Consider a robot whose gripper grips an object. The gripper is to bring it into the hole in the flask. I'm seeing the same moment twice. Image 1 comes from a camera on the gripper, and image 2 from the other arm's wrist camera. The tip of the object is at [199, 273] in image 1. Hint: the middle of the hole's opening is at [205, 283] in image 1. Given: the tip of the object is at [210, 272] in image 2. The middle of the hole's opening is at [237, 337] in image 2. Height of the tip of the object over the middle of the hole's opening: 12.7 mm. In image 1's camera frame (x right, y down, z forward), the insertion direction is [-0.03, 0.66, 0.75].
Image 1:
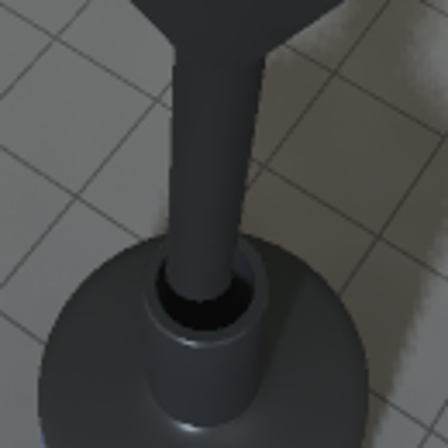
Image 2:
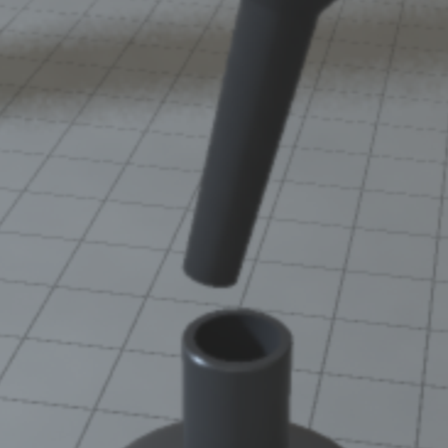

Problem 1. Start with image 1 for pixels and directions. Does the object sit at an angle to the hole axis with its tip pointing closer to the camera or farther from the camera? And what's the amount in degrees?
13° closer
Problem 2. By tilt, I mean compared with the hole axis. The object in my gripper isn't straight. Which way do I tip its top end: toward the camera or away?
Toward the camera.
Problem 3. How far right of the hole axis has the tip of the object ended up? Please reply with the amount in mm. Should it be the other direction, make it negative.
-0.9
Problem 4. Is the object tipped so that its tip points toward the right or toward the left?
Its tip points toward the left.
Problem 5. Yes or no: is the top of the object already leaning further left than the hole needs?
no
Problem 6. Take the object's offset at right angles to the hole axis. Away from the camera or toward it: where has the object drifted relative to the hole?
Toward it
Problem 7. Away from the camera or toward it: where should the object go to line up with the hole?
Away from it
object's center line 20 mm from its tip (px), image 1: [208, 172]
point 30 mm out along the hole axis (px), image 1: [207, 181]
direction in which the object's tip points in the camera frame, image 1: [-0.08, 0.81, 0.58]
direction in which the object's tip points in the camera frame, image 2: [-0.28, 0.80, 0.53]
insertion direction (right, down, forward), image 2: [-0.06, 0.80, 0.60]
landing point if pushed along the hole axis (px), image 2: [210, 340]
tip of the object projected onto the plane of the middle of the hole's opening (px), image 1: [198, 312]
